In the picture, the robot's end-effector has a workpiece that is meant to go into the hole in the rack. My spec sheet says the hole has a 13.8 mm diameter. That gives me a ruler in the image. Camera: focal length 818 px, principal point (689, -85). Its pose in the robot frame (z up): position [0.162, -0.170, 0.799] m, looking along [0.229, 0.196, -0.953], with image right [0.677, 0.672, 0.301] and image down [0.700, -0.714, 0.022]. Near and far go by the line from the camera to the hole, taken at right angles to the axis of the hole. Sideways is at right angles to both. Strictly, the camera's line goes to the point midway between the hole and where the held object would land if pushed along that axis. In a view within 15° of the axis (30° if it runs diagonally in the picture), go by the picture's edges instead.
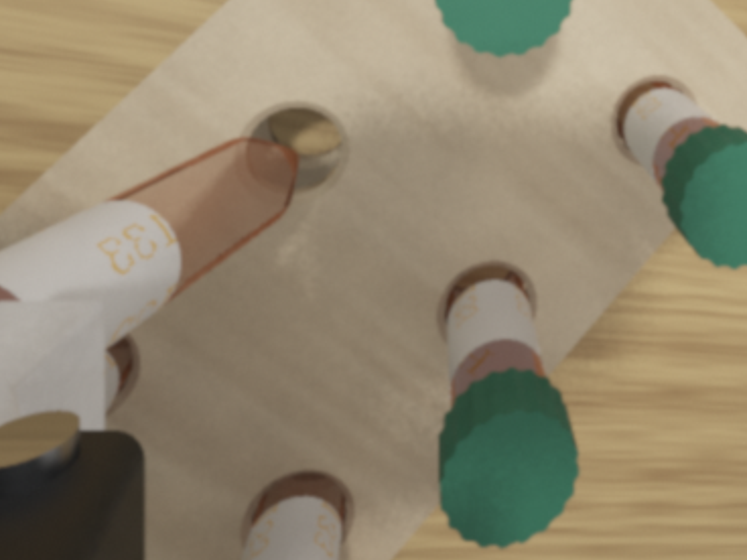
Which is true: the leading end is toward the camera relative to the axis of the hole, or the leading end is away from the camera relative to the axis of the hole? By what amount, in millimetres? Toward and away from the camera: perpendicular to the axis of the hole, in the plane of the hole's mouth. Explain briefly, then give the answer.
Leading end at (288, 158), hole at (293, 153)
Gap along the axis ≈ 3.2 mm
Pushed straight in, it lands at (291, 152)
Its miss has a component of 0.2 px toward the camera
Scale that way ≈ 6.73 px/mm
Offset = 0.2 / 6.73 = 0.0 mm
Answer: 0.0 mm
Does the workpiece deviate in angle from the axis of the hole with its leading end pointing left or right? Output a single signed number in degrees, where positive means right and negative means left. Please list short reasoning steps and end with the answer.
Leading end at (288, 158)
30 mm back along its center line: (161, 236)
If it were straight, that would be at (246, 237)
The difference has a component of 76.4 px left
At about 9.18 px/mm, that's 76.4 / 9.18 = 8.3 mm
Its rear end leans asin(8.3 / 30) = 16° that way, so its leading end points right
Answer: +16
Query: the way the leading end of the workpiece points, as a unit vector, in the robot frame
[0.23, 0.20, -0.95]
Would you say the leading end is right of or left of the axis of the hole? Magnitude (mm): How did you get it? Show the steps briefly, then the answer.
Leading end at (288, 158), hole at (293, 153)
Gap along the axis ≈ 3.2 mm
Pushed straight in, it lands at (291, 152)
Its miss has a component of 1.3 px left
Scale that way ≈ 6.73 px/mm
Offset = 1.3 / 6.73 = 0.2 mm
Answer: left, 0.2 mm
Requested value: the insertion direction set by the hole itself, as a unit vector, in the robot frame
[0.00, 0.00, -1.00]
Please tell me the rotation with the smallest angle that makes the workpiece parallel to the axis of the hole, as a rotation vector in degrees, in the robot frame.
[-11, 13, 0]
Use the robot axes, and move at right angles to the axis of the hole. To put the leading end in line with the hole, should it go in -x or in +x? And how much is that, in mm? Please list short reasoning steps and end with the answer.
Move right ≈ 0.2 mm, along [0.95, 0.30, 0.00]
Move away from the camera ≈ 0.0 mm, along [0.30, -0.95, 0.00]
x: 0.2 × 0.95 + 0.0 × 0.3 = 0.2 mm
Answer: +x, 0.2 mm
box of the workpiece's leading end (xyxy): [277, 148, 299, 169]
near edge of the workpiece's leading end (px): (293, 149)
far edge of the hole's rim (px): (270, 194)
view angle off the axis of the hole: 18°
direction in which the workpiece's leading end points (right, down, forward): [0.00, 0.00, 1.00]
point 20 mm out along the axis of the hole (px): (268, 198)
